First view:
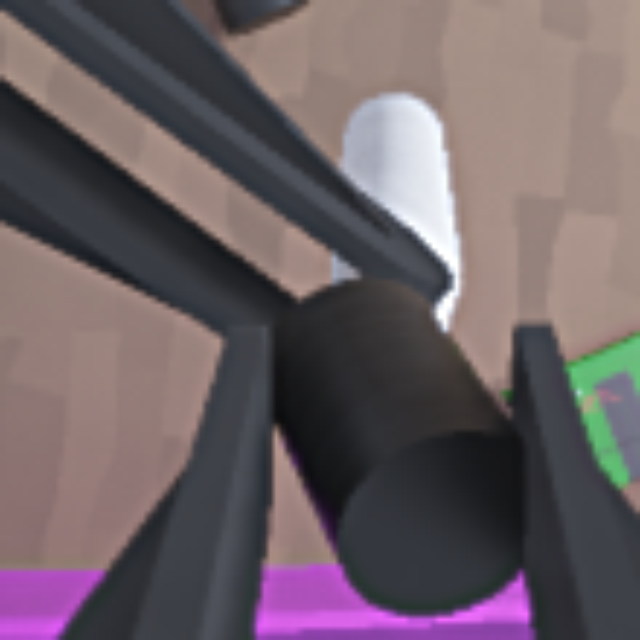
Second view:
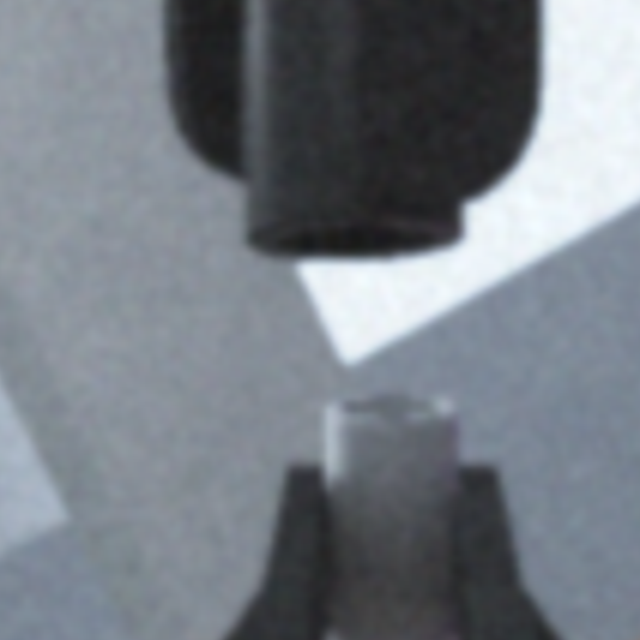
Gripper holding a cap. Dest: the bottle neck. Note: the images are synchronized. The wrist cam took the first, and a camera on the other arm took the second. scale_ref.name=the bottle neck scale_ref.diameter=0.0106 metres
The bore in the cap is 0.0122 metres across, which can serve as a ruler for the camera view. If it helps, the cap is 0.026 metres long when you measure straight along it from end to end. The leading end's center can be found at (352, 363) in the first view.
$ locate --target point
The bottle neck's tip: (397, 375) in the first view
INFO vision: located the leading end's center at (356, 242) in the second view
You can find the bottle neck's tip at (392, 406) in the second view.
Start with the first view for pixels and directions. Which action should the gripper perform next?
Swing the cap's rear end 17° left and 10° towards the camera, pivoting on its leading end. Shift the cap 4 mm right and 6 mm away from the camera. Then guide it straight on.
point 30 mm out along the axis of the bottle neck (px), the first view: (399, 502)
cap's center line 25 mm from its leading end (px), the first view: (441, 518)
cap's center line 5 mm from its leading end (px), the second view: (354, 179)
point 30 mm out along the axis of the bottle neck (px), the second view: (392, 36)
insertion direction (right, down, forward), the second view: [0.00, 1.00, 0.09]
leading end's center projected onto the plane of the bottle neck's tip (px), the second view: (356, 424)
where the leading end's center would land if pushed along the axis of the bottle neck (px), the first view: (355, 312)
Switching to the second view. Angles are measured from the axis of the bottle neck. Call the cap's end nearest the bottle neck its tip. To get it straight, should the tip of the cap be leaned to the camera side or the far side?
Lean it 19° to the far side.
